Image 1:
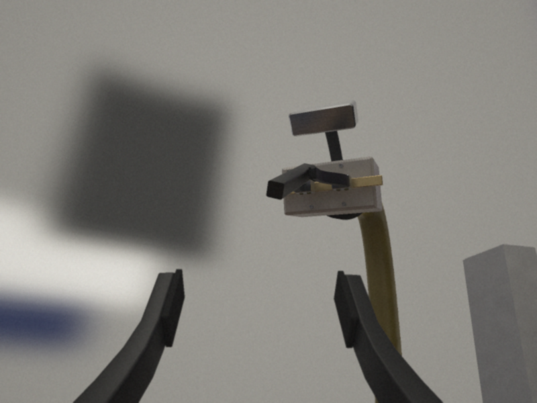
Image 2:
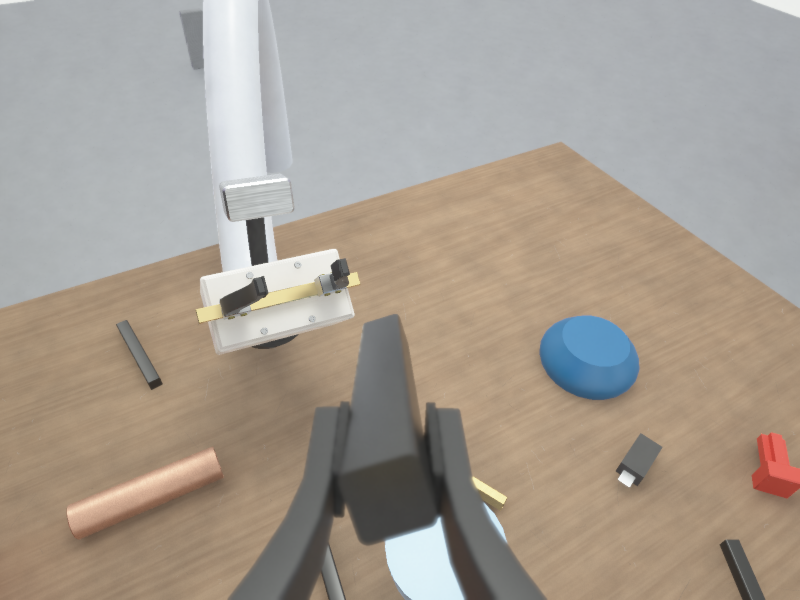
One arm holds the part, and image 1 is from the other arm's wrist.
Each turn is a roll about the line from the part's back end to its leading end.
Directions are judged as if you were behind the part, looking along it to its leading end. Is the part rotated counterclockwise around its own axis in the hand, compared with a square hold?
yes
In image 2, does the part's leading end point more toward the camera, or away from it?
away
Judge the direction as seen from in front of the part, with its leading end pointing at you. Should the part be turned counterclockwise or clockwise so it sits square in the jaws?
counterclockwise
